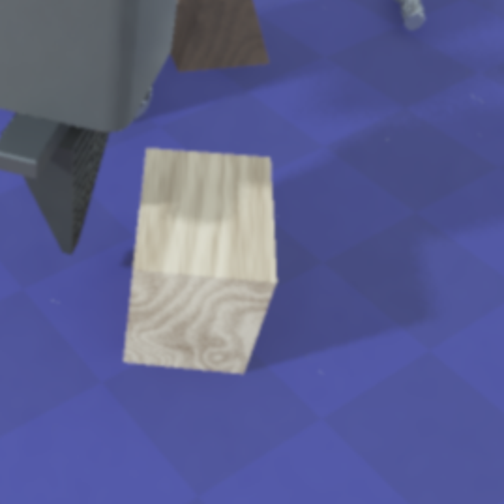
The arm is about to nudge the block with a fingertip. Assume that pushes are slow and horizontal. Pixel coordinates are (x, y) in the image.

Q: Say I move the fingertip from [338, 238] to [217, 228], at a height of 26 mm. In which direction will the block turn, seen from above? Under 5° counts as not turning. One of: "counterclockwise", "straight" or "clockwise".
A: counterclockwise
